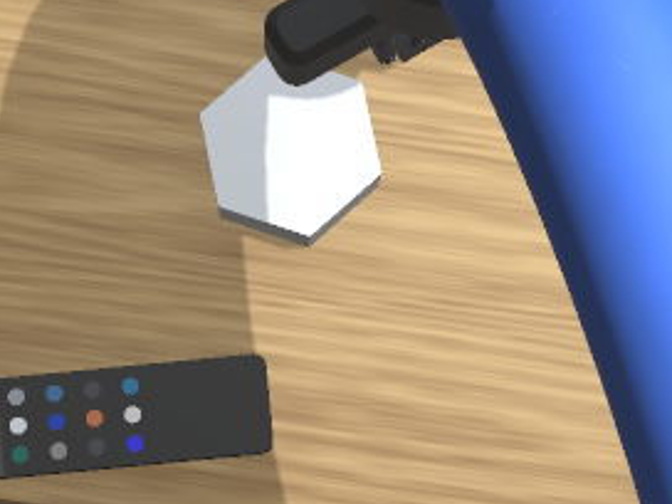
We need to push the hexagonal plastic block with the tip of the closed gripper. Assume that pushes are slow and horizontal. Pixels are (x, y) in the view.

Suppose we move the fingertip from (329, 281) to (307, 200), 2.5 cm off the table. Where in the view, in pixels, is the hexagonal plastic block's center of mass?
(290, 150)

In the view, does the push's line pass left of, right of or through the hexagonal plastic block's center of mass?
Through it

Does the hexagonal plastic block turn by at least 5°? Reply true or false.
false
